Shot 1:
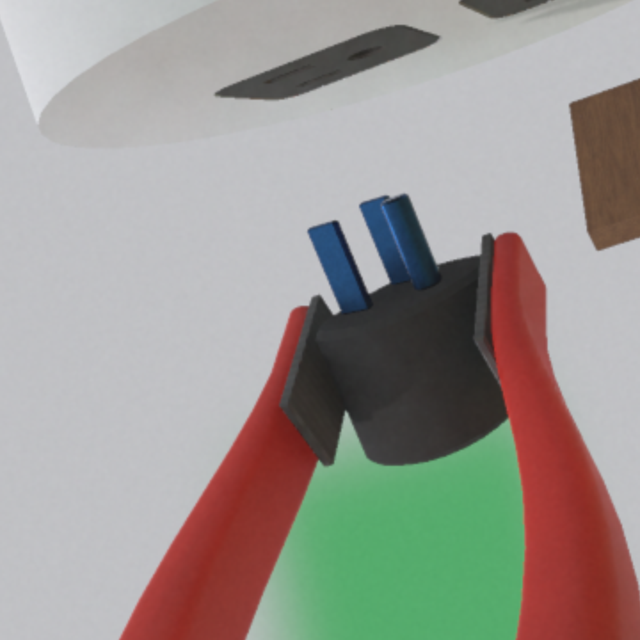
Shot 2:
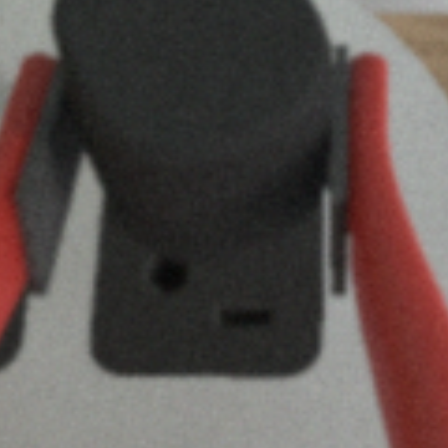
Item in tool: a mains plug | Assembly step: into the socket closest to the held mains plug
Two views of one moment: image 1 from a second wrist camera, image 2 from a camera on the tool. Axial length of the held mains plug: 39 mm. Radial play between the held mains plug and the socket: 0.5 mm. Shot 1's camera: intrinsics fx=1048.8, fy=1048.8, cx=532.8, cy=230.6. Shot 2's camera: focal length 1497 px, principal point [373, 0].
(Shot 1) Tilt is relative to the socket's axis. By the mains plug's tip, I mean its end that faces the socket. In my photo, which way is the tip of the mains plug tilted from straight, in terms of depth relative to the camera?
Toward the camera
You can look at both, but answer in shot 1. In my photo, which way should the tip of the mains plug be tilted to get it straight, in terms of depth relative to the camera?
Away from the camera
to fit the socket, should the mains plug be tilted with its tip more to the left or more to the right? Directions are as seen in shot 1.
right
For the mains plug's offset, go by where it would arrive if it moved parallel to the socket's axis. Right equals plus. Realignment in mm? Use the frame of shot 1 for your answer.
1.9 mm
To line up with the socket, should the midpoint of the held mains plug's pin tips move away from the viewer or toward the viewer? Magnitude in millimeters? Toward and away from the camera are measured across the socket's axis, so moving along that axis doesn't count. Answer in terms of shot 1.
toward, 1.8 mm
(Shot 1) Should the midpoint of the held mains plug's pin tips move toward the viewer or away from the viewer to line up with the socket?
toward
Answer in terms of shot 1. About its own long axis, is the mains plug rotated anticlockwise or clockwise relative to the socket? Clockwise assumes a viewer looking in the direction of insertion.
anticlockwise
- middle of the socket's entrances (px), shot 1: [333, 65]
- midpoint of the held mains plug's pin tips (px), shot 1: [368, 204]
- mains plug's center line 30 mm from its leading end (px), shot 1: [436, 370]
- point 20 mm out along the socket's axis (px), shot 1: [374, 183]
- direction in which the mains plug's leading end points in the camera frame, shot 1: [-0.35, -0.92, -0.16]
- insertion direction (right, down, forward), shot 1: [-0.32, -0.95, -0.03]
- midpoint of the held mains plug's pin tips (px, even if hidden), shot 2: [216, 206]
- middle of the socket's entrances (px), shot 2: [209, 271]
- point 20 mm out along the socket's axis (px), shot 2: [198, 222]
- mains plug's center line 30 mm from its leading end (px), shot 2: [196, 75]
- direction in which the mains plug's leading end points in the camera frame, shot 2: [-0.01, 0.60, 0.80]
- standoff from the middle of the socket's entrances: 22.9 mm
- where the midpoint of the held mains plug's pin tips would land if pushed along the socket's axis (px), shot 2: [227, 264]
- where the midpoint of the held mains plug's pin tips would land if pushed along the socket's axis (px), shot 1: [323, 71]
